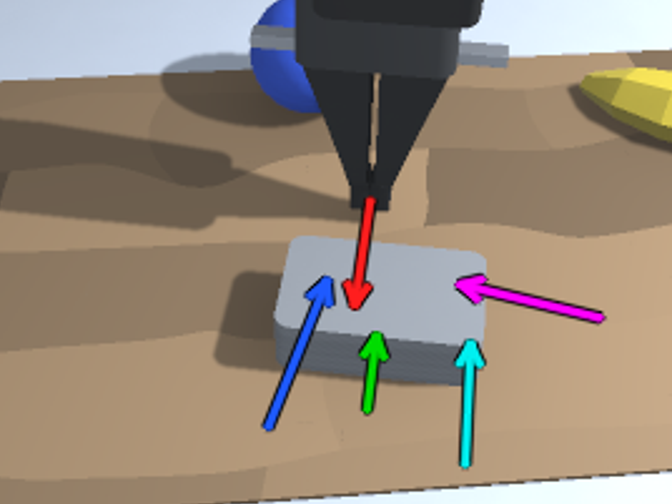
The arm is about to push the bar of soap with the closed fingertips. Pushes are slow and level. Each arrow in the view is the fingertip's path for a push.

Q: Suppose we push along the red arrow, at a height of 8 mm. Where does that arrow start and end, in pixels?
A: From (370, 200) to (354, 305)

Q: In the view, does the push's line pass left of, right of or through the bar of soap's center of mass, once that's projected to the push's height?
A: Left of it

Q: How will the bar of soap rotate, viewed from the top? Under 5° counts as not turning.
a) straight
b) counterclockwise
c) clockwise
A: b
